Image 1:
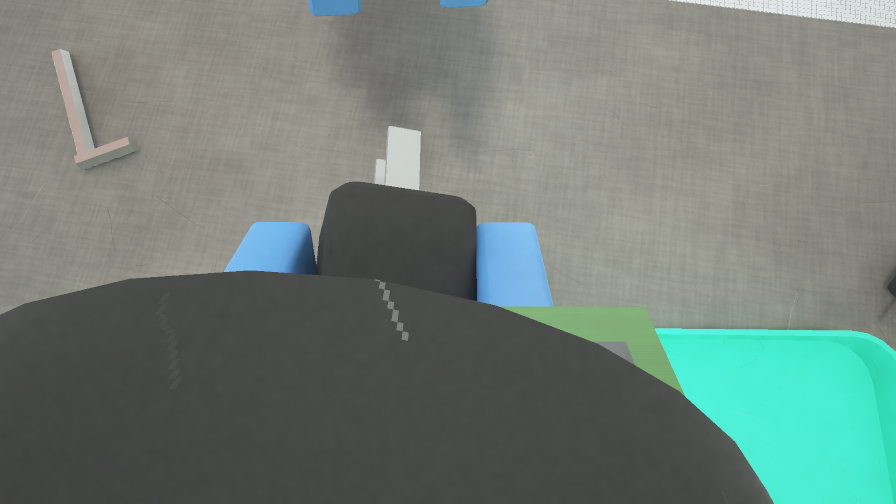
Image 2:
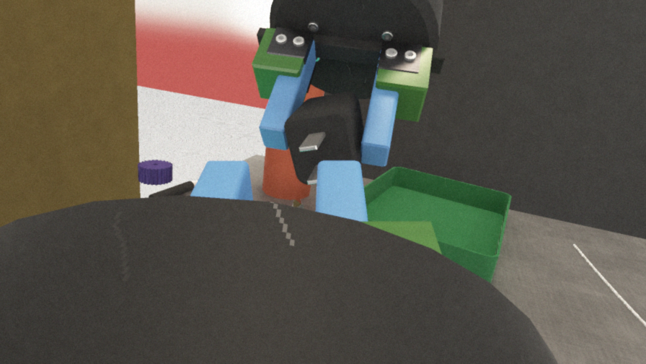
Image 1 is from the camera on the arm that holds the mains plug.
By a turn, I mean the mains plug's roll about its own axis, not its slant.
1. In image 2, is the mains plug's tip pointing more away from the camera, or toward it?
Toward

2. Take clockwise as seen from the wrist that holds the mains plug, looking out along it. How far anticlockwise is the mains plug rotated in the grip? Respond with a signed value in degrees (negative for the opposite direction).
-18

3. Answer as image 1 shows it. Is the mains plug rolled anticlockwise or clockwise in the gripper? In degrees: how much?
18° clockwise
